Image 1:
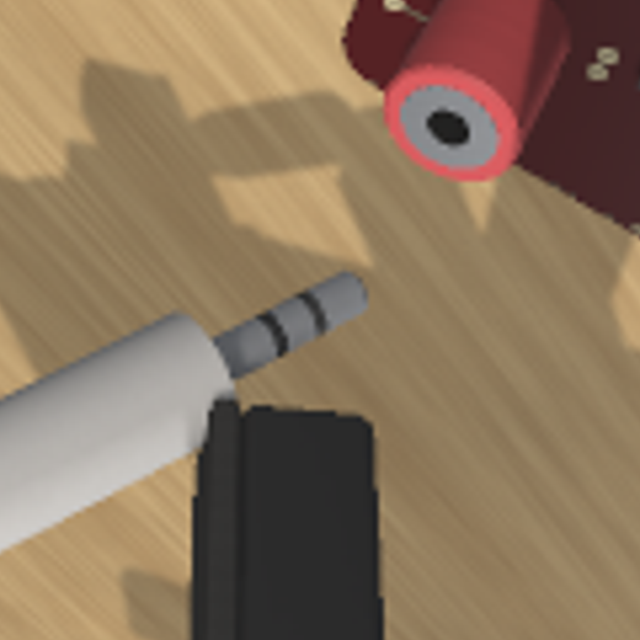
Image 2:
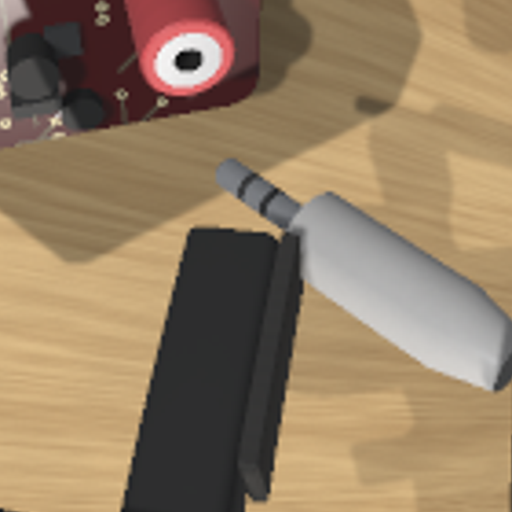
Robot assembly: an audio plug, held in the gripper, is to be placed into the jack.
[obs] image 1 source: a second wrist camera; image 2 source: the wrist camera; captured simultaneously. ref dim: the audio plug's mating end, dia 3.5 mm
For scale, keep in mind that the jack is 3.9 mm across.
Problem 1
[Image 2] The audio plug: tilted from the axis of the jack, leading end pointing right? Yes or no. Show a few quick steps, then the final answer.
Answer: Leading end at (223, 169)
30 mm back along its center line: (429, 310)
If it were straight, that would be at (302, 394)
The difference has a component of 150.1 px right
At about 10.25 px/mm, that's 150.1 / 10.25 = 14.6 mm
Its rear end leans asin(14.6 / 30) = 29° that way, so its leading end points left
Final answer: No
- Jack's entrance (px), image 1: (448, 128)
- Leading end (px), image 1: (358, 288)
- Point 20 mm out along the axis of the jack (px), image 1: (356, 293)
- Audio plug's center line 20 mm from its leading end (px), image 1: (130, 408)
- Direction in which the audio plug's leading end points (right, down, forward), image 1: [0.86, -0.41, 0.30]
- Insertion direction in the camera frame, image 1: [0.50, -0.68, 0.54]
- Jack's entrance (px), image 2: (188, 60)
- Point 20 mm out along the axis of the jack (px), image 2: (224, 173)
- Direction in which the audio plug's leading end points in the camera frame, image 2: [-0.79, -0.46, 0.40]
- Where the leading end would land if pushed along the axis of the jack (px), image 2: (189, 60)
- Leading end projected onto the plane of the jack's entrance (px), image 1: (448, 128)
